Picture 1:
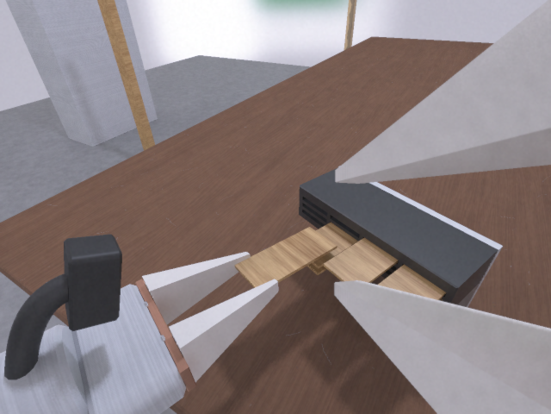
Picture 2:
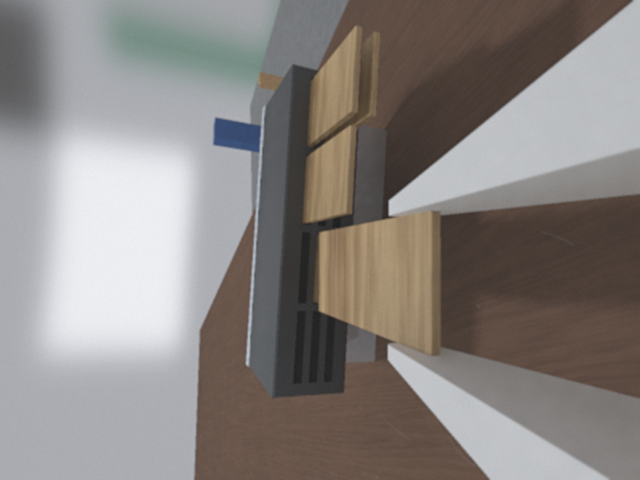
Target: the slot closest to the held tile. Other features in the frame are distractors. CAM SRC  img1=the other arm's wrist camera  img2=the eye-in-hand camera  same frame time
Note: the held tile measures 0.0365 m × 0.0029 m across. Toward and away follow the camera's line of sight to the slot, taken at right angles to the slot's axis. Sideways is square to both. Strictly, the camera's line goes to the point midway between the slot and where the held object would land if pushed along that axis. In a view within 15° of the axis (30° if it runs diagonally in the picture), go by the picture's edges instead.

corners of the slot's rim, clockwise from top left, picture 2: [302, 231], [310, 232], [306, 303], [297, 303]
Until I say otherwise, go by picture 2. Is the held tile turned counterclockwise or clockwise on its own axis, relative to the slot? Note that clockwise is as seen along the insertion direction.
counterclockwise
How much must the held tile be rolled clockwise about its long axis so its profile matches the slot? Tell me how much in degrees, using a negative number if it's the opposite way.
3
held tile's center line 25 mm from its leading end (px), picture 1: [303, 247]
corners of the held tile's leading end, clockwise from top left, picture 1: [309, 226], [337, 245], [337, 248], [309, 229]
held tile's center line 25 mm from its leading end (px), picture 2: [342, 273]
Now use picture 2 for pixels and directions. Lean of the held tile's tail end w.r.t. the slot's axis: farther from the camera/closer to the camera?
closer
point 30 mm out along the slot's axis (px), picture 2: [325, 269]
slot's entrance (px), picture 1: [344, 226]
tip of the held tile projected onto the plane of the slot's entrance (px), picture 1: [343, 224]
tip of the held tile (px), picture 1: [322, 236]
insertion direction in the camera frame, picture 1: [0.80, -0.38, 0.47]
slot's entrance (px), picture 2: [304, 267]
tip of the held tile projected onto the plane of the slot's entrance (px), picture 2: [302, 269]
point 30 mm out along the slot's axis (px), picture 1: [321, 239]
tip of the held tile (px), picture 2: [322, 271]
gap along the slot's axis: 27.8 mm
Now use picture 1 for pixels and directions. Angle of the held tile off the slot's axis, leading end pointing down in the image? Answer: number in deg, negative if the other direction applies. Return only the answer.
1
